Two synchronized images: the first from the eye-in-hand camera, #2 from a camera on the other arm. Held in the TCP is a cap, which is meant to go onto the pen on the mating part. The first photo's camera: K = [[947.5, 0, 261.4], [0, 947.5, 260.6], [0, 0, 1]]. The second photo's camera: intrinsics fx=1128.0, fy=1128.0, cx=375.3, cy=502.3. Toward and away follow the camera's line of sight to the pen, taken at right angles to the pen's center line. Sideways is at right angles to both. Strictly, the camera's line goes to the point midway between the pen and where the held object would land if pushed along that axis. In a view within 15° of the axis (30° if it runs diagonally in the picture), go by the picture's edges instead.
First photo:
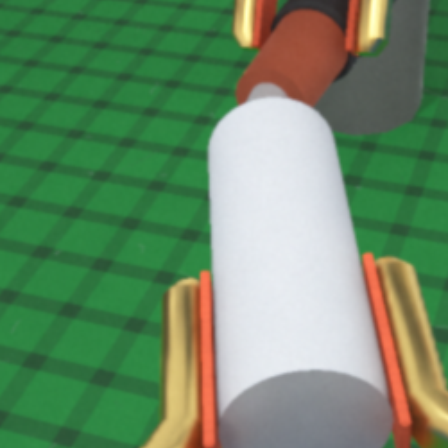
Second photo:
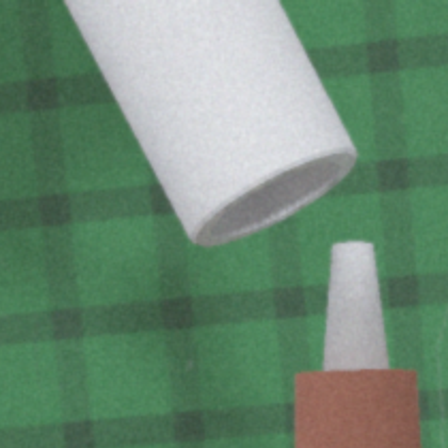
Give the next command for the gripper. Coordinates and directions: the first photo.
Tilt the cap's back end 22 degrees left and 15 degrees away from the camera, pivoting on its leading end. Shift the cap 0.38 cm left and 0.53 cm away from the camera. Then slide it straight on.
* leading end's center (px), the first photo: (271,151)
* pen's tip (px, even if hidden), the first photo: (238,144)
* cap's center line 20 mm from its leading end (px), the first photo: (284,259)
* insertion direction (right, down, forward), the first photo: [0.38, -0.63, 0.68]
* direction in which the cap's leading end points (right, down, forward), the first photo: [-0.06, -0.65, 0.75]
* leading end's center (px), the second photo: (276,201)
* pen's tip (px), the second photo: (352,245)
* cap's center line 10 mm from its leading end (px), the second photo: (218,90)
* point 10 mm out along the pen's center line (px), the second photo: (349,123)
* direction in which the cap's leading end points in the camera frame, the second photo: [0.46, 0.88, 0.05]
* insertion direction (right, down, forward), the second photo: [0.03, 1.00, 0.07]
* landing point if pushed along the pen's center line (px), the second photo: (277,243)
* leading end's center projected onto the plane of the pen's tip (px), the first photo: (281,136)
